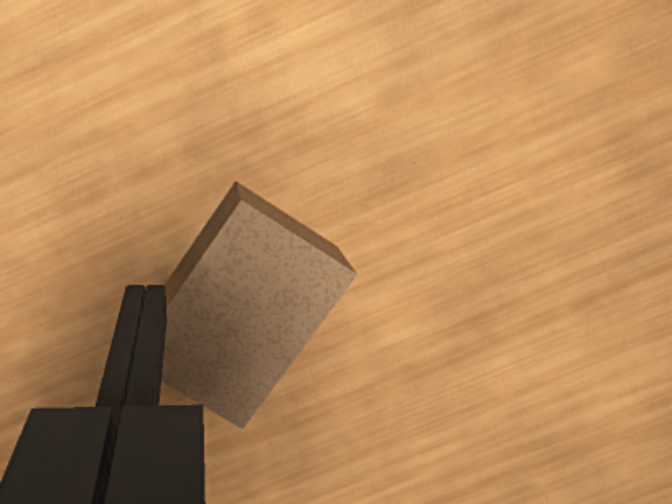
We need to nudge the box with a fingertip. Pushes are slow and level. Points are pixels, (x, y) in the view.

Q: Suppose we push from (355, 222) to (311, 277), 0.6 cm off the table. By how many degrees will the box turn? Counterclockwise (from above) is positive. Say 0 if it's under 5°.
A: -17
